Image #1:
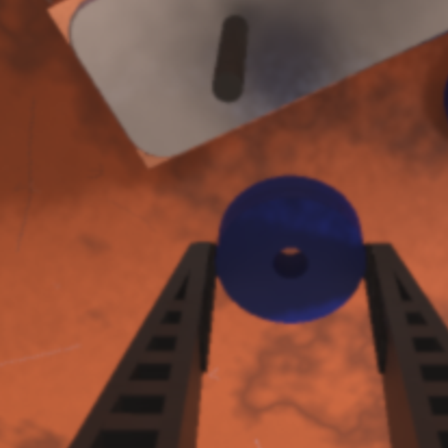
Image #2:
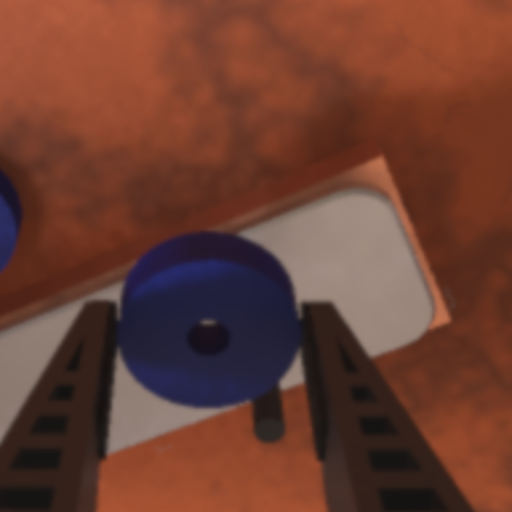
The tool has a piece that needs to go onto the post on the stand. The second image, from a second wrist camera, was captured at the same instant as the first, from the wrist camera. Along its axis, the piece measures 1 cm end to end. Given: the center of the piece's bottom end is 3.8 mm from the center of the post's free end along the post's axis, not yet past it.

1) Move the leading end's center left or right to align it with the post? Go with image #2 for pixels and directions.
right
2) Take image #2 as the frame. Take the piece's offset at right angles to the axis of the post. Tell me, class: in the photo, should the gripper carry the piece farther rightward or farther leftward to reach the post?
It should carry it farther rightward.
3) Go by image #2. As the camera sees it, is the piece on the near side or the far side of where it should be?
the near side
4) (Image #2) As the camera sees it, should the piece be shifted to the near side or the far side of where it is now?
the far side
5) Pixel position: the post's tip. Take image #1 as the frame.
(227, 87)
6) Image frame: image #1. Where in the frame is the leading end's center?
(290, 238)
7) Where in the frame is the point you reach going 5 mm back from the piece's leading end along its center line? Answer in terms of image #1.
(290, 251)
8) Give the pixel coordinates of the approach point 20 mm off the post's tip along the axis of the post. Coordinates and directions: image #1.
(222, 131)
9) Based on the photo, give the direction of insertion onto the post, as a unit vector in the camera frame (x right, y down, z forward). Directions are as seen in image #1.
[0.01, -0.55, 0.84]
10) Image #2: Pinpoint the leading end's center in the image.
(207, 306)
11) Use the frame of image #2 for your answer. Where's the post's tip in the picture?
(269, 431)
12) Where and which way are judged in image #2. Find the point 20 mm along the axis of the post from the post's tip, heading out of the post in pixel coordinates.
(276, 505)
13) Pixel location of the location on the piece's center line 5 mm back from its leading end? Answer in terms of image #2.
(208, 322)
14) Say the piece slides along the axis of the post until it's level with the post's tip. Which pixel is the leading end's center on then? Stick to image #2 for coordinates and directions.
(207, 294)
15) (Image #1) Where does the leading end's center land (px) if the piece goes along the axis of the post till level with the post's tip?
(289, 229)
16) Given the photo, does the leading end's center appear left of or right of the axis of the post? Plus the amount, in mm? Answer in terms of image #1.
right, 13.6 mm
